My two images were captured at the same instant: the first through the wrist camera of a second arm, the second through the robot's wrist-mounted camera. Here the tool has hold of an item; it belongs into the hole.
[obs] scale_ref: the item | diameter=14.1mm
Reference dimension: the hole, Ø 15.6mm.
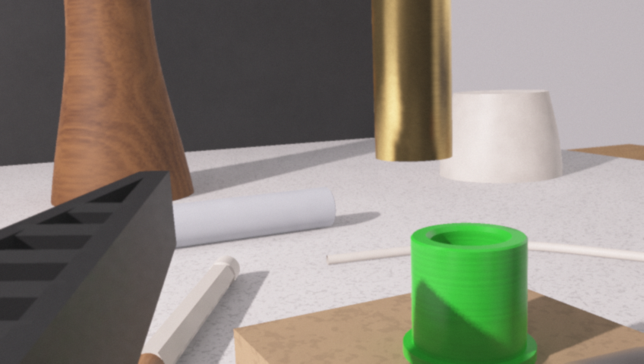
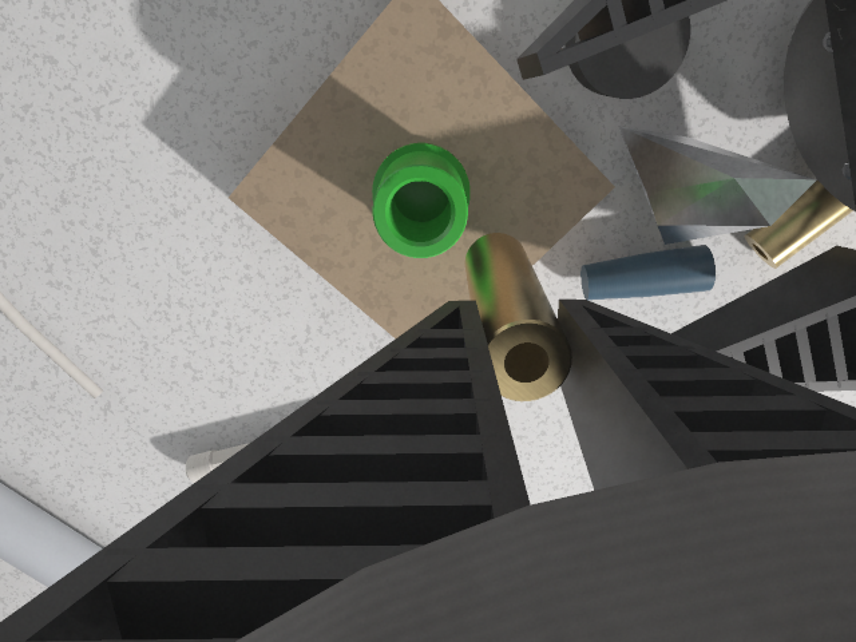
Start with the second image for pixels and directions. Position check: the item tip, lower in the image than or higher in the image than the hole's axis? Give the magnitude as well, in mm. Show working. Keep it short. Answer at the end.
Tip at (495, 263), hole at (420, 212)
Gap along the axis ≈ 18.6 mm
Pushed straight in, it lands at (488, 240)
Its miss has a component of 27.9 px down in the image
Scale that way ≈ 3.9 px/mm
Offset = 27.9 / 3.9 = 7.2 mm
Answer: 7.2 mm lower
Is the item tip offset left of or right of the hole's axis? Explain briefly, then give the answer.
Tip at (495, 263), hole at (420, 212)
Gap along the axis ≈ 18.6 mm
Pushed straight in, it lands at (488, 240)
Its miss has a component of 68.8 px right
Scale that way ≈ 3.98 px/mm
Offset = 68.8 / 3.98 = 17.3 mm
Answer: Right
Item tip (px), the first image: (413, 156)
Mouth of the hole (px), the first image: (468, 235)
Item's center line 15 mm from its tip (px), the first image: (412, 74)
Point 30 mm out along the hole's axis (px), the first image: (467, 89)
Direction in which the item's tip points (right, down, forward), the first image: [0.04, 0.99, 0.16]
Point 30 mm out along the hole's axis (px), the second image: (418, 246)
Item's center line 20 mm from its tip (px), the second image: (505, 294)
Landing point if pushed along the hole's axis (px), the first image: (415, 254)
